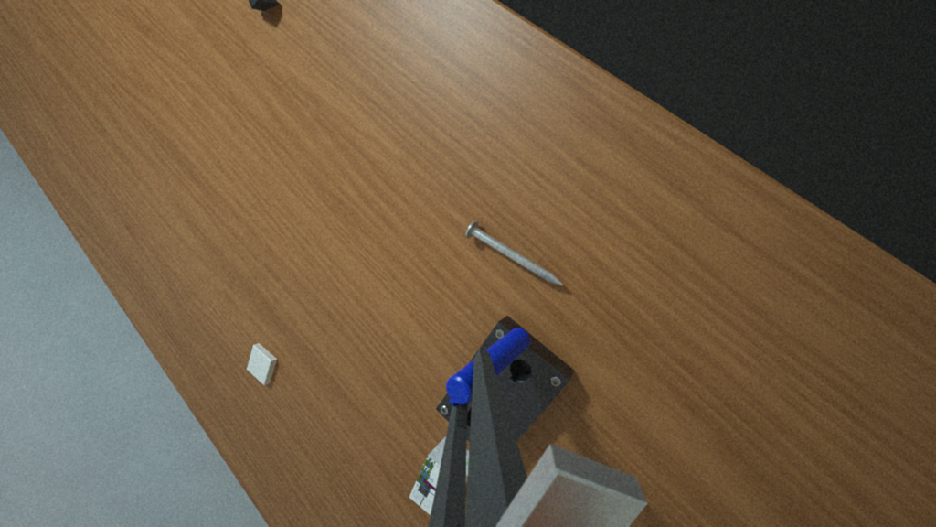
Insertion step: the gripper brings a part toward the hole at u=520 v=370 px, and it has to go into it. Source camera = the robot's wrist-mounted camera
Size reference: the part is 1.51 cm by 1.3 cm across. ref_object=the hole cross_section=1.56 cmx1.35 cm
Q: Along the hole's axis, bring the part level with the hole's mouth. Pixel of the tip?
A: x=524, y=334

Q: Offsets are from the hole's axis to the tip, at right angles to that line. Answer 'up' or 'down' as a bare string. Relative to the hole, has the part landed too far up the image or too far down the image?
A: up

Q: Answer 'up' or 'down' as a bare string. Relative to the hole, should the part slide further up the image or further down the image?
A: down

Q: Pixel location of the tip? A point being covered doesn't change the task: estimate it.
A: x=520, y=338

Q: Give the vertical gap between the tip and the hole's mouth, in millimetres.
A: 8.5 mm

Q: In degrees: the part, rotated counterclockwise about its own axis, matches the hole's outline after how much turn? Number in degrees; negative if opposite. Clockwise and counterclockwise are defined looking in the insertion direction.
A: -7.3

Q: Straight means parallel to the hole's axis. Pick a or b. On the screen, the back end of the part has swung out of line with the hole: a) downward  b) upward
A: a

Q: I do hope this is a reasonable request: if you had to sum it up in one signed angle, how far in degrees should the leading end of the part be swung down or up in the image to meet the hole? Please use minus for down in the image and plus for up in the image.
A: -4.8°

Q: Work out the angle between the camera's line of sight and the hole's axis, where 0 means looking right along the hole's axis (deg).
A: 28.2°

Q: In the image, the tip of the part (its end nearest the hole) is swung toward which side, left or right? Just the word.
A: right

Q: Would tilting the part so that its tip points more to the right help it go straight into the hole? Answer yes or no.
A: no

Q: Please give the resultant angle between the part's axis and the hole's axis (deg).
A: 8.0°
